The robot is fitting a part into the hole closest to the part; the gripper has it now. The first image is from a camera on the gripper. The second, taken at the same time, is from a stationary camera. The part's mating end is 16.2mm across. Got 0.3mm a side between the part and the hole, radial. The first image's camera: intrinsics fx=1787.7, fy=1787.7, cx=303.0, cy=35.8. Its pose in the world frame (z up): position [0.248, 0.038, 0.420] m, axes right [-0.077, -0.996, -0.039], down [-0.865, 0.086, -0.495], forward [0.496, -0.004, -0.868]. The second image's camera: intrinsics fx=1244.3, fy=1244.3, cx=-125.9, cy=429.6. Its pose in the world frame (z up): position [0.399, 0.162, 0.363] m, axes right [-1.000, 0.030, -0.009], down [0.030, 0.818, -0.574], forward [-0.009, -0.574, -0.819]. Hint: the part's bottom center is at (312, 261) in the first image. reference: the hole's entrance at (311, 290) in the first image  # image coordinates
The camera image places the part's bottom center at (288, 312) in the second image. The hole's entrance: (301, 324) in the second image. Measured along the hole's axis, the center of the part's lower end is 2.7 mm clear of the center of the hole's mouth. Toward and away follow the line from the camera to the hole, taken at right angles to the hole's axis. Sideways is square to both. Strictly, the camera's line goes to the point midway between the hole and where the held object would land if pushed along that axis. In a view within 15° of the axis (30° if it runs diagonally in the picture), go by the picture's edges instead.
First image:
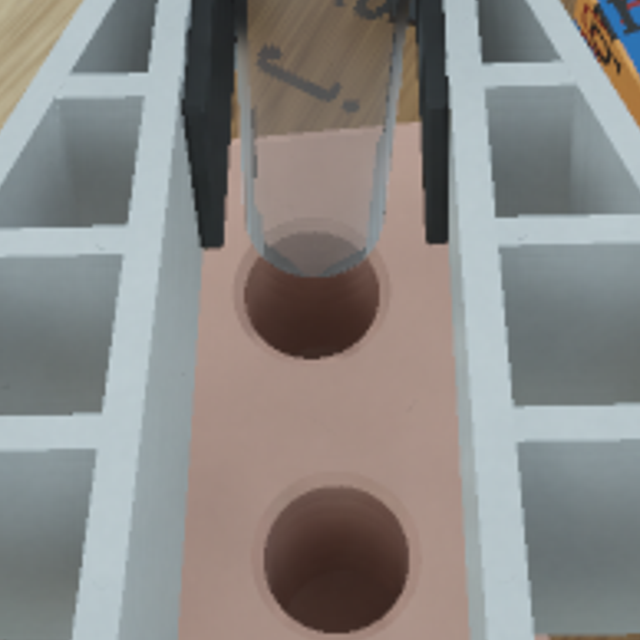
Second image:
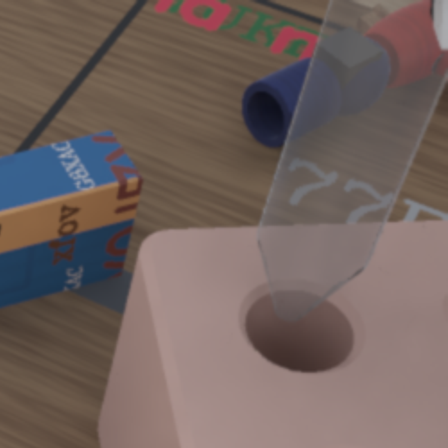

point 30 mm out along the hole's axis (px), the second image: (361, 183)
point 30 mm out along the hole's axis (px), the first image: (301, 187)
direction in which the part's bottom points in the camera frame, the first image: [-0.01, 0.50, 0.87]
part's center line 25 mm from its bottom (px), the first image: (315, 173)
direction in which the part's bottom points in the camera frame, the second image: [0.01, 0.61, 0.79]
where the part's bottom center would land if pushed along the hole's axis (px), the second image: (283, 323)
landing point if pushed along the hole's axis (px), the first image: (313, 269)
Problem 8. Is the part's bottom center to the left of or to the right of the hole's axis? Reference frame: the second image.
left
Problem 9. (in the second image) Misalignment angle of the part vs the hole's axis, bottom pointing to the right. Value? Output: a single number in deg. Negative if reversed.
1
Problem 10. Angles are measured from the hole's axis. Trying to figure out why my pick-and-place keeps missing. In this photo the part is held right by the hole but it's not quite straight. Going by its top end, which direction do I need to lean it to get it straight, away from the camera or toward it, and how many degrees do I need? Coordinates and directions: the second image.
Toward the camera, 2°
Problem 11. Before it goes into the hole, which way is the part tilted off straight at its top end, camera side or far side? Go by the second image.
Far side
